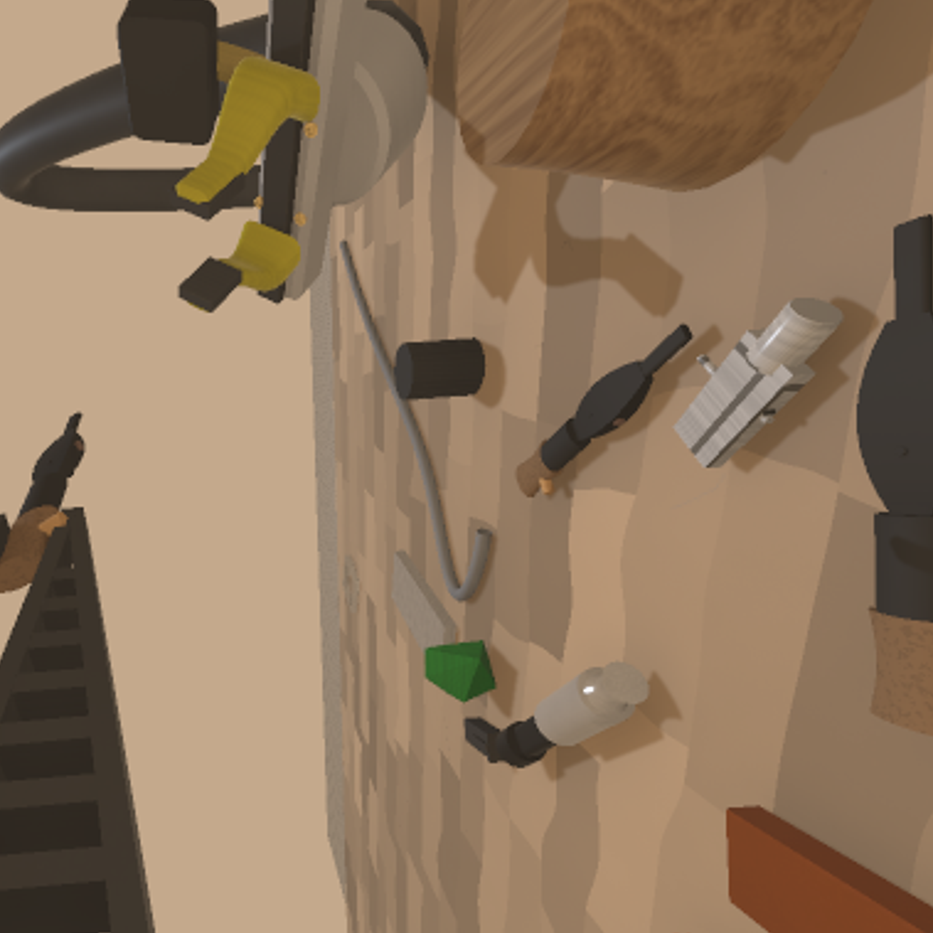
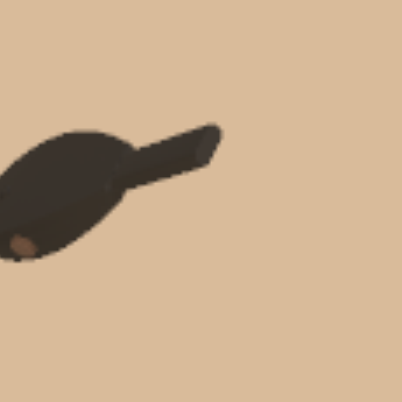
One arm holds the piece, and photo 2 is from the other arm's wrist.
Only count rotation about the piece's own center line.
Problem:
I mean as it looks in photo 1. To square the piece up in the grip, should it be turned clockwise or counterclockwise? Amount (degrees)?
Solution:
clockwise, 29°
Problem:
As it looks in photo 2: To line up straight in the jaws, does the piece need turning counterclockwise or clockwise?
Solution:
counterclockwise
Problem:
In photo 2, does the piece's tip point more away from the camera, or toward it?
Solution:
toward
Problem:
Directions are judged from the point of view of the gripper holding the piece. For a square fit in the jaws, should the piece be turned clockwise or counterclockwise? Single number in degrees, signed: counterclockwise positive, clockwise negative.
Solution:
-29
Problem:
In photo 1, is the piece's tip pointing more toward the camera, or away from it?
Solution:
away
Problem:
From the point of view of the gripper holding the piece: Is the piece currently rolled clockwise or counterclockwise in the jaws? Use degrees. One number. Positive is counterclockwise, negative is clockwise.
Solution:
+29
